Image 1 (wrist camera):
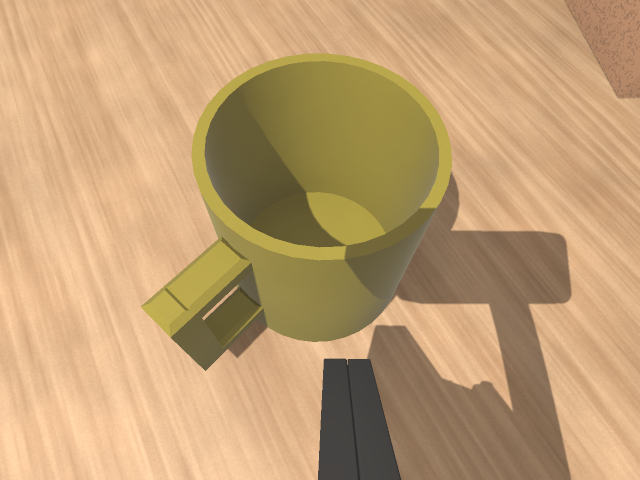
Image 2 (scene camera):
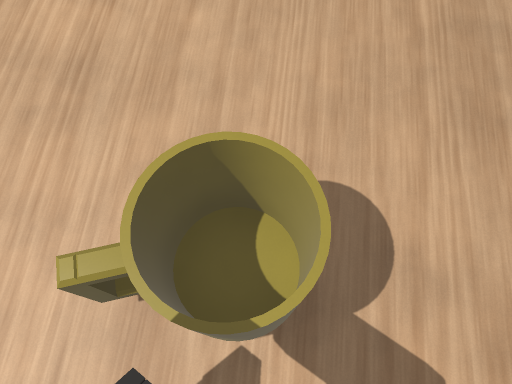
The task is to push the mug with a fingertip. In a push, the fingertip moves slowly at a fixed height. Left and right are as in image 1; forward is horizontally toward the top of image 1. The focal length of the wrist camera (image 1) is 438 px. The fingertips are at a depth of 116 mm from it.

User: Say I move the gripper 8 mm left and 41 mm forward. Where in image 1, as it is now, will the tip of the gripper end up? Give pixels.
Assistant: (315, 253)

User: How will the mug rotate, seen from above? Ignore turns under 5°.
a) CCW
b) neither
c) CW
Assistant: b

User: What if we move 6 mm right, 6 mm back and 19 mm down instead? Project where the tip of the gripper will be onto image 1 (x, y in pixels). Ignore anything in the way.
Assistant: (360, 423)
